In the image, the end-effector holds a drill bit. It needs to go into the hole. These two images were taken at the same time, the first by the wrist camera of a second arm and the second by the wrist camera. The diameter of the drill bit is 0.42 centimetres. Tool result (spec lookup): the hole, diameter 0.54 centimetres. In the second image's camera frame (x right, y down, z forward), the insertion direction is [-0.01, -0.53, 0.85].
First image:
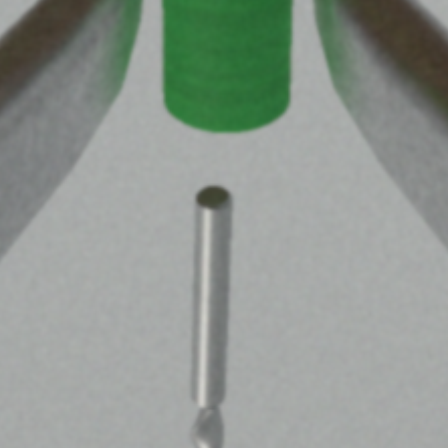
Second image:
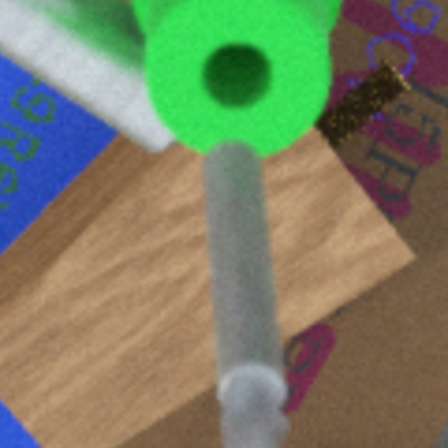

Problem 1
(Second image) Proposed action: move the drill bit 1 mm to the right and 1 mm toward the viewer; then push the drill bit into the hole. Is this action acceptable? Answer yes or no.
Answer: No. Tilt the drill bit's rear end 2° to the left and 3° toward the viewer, pivoting on its leading end. Then make that move, and slide it straight in.
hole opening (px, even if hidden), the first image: [226, 100]
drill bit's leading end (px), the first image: [214, 195]
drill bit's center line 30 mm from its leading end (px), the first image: [208, 392]
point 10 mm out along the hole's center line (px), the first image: [226, 178]
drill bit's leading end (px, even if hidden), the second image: [231, 163]
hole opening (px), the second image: [237, 76]
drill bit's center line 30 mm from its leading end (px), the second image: [252, 390]
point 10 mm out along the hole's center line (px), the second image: [238, 132]
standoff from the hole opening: 13 mm
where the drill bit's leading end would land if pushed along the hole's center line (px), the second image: [231, 93]
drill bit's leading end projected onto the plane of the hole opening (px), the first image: [214, 98]
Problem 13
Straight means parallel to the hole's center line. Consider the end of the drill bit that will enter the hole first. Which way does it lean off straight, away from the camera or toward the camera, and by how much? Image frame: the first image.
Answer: Toward the camera, 4°
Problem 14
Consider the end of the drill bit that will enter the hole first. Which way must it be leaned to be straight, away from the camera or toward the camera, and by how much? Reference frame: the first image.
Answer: Away from the camera, 4°
